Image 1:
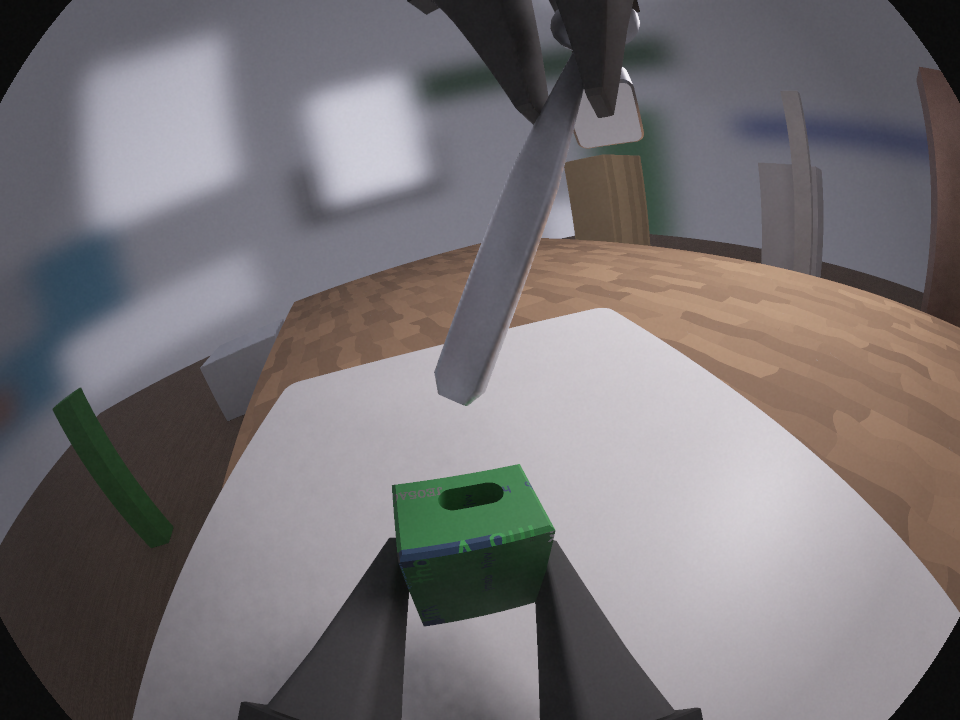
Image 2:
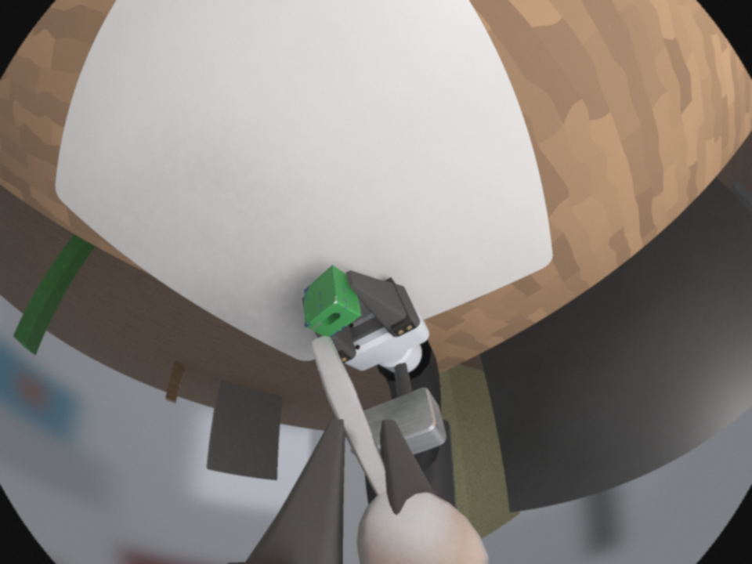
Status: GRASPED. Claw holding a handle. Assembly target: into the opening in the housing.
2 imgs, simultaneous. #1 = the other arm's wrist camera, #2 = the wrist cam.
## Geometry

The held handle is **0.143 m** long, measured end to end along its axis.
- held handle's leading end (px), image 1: [452, 399]
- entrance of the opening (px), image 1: [471, 496]
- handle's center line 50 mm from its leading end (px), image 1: [531, 186]
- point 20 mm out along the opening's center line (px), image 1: [467, 422]
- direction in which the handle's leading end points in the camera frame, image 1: [-0.34, 0.94, 0.07]
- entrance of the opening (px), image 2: [331, 319]
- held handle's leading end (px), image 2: [320, 339]
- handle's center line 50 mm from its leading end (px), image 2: [339, 390]
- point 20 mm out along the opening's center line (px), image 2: [334, 344]
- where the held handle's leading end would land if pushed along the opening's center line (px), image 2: [318, 313]
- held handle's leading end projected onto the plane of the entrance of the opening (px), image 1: [457, 467]

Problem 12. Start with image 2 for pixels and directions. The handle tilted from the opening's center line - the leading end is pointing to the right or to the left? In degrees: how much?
left, 8 degrees

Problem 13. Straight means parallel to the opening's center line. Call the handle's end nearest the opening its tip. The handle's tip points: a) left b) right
a

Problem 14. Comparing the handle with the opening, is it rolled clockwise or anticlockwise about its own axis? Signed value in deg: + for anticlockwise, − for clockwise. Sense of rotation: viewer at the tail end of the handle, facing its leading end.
-35

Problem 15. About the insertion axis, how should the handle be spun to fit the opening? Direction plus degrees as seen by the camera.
CCW 35°

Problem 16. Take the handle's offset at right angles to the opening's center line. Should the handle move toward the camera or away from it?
away

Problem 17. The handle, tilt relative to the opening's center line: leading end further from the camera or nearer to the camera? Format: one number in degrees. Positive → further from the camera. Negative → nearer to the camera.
28

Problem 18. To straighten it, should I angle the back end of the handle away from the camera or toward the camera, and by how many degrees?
Away from the camera, 28 degrees

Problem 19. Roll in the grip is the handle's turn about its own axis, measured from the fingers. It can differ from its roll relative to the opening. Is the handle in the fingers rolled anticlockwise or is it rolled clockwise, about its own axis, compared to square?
anticlockwise
